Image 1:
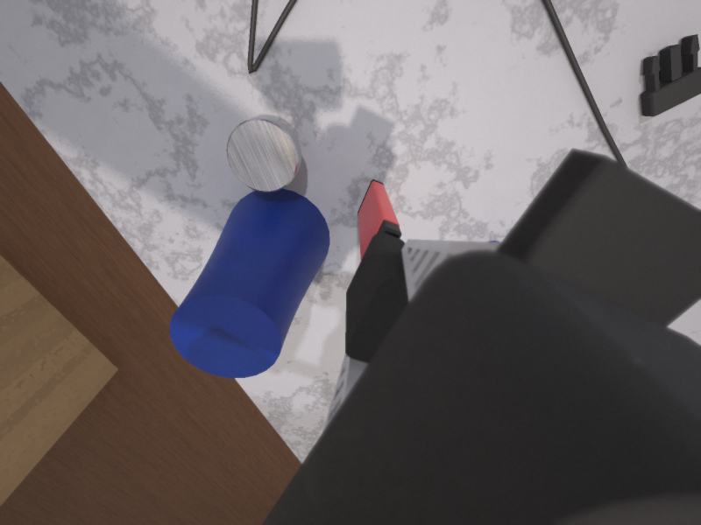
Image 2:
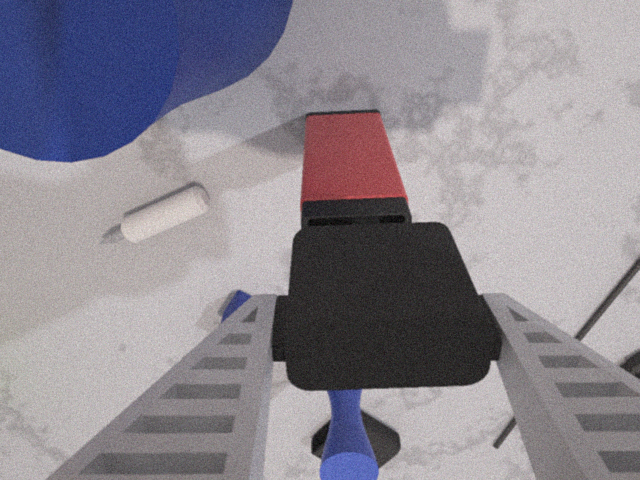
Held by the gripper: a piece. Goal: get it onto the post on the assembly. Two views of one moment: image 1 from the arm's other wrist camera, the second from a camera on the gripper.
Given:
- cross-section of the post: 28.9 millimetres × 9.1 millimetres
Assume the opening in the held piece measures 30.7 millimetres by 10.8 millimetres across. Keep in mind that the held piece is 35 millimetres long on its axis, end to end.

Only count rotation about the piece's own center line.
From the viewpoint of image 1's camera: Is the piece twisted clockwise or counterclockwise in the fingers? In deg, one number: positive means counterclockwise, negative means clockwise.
2.2
